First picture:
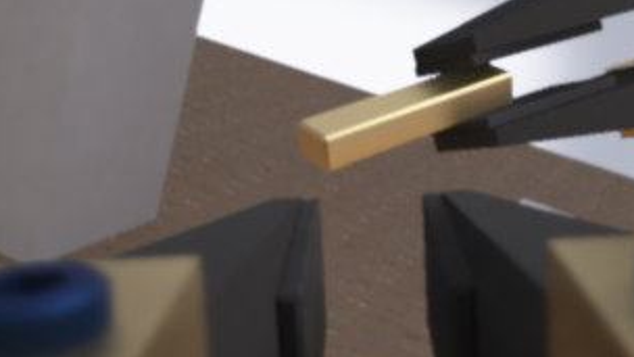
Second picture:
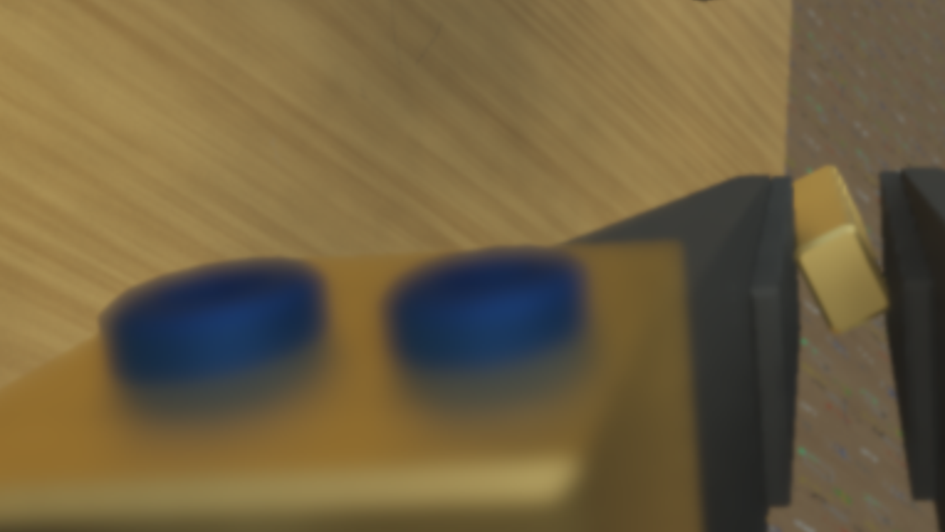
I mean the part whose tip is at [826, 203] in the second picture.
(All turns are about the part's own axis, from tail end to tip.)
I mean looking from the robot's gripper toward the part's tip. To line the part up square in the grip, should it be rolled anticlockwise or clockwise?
Clockwise

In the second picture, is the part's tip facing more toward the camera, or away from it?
Away

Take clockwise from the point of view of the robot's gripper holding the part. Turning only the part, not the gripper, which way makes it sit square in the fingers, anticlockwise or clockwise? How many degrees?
23° clockwise

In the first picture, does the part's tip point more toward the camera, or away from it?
Toward
